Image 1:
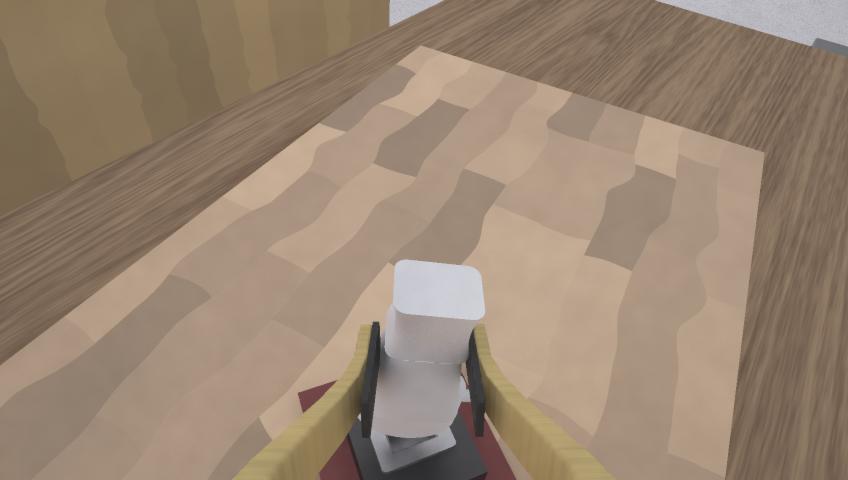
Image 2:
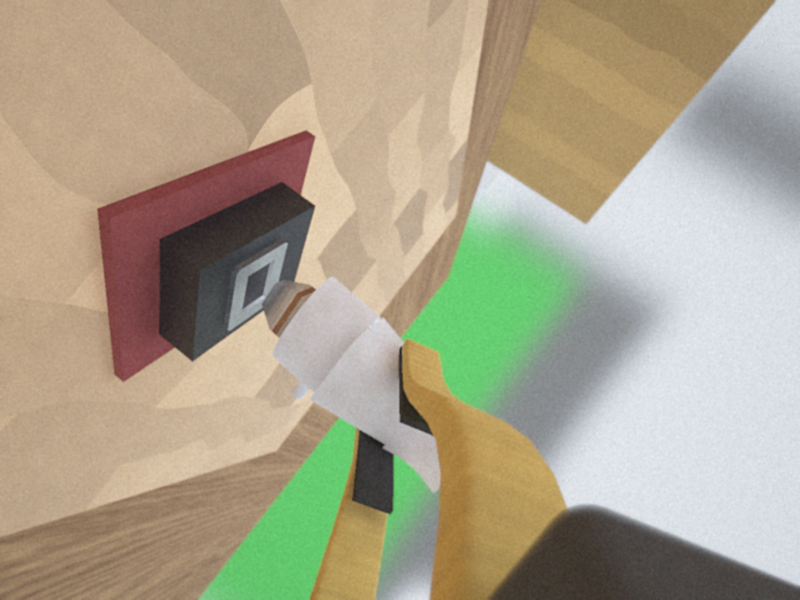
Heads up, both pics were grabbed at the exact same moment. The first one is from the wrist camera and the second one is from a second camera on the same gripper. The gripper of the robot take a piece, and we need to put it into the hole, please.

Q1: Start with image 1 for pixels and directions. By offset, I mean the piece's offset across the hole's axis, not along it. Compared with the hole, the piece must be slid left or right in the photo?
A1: Right
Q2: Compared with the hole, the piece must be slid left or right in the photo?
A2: Right
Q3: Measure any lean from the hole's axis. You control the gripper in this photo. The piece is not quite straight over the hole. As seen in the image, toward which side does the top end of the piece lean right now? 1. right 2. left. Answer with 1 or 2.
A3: 1
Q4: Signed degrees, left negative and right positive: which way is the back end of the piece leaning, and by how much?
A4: +5°
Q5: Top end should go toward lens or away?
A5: toward
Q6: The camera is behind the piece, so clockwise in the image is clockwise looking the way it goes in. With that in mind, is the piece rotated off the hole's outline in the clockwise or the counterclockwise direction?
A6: It's rotated off in the clockwise direction.
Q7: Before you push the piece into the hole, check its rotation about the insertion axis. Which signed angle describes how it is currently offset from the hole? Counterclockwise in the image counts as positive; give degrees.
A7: -22°
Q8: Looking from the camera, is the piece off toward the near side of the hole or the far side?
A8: Near side
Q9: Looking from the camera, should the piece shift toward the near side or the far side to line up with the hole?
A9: Far side
